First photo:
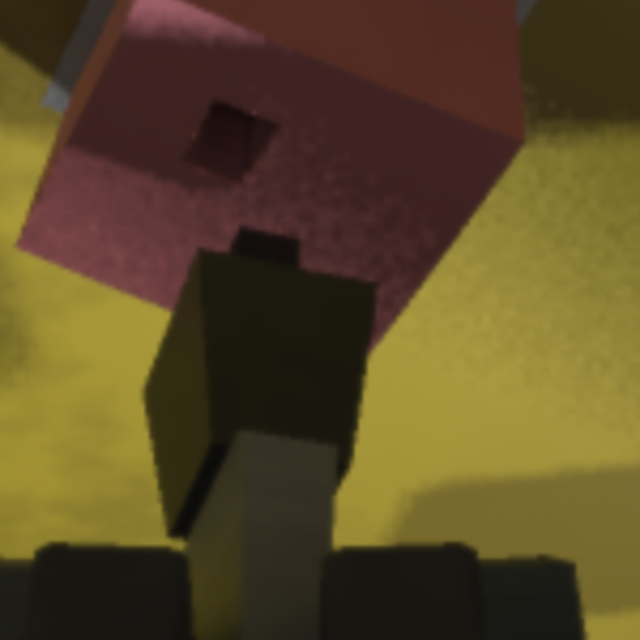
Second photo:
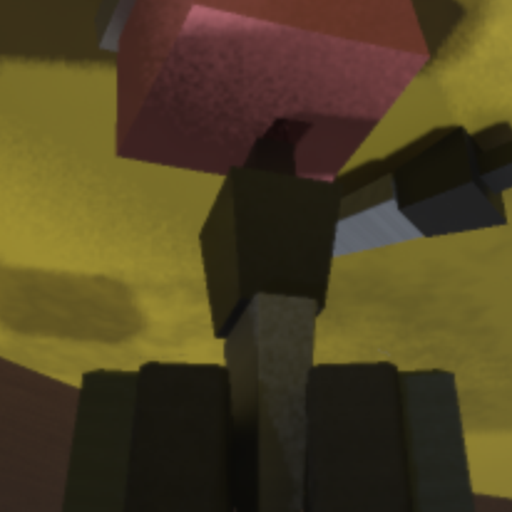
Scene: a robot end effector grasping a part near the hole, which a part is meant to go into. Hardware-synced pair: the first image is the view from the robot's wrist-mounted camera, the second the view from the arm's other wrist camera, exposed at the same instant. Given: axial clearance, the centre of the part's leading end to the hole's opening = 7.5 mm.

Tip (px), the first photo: (256, 260)
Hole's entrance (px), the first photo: (229, 145)
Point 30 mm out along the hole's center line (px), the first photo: (173, 406)
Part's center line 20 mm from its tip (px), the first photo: (256, 442)
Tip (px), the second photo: (267, 154)
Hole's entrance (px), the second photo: (284, 136)
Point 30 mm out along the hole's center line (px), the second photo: (313, 317)
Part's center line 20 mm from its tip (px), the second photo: (267, 282)
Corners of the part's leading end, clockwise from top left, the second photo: (256, 135), (294, 142), (278, 171), (242, 165)
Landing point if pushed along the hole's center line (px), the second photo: (261, 112)
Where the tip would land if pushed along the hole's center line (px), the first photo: (266, 203)
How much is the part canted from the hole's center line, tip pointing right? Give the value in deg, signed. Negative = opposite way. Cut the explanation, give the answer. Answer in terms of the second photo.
6
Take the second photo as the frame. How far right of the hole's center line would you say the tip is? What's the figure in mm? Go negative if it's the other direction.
-3
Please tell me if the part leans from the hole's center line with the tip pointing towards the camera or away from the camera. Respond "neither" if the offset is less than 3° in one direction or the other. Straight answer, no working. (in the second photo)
neither
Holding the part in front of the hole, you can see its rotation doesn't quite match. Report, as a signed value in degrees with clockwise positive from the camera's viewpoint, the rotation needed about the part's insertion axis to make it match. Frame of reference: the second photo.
+7 degrees
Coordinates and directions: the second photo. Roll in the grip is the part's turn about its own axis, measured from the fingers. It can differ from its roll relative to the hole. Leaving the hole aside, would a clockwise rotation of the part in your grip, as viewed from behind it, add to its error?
Yes
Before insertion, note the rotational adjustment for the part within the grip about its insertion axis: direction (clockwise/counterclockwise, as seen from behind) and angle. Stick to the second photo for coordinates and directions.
Counterclockwise, 16°
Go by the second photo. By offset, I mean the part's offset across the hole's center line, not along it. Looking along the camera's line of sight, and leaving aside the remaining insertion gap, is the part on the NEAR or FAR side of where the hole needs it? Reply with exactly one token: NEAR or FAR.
NEAR
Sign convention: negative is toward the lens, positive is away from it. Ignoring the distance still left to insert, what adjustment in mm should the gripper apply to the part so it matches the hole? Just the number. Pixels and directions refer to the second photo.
7
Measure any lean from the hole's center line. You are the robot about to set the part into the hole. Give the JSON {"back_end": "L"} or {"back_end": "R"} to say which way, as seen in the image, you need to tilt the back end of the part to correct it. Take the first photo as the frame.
{"back_end": "L"}
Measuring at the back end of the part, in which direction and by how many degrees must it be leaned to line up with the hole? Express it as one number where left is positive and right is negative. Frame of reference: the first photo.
+6°
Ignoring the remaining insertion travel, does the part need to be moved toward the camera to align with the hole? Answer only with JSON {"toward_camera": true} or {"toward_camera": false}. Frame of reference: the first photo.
{"toward_camera": true}
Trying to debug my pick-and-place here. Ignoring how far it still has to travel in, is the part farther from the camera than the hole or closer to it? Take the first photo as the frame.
Farther
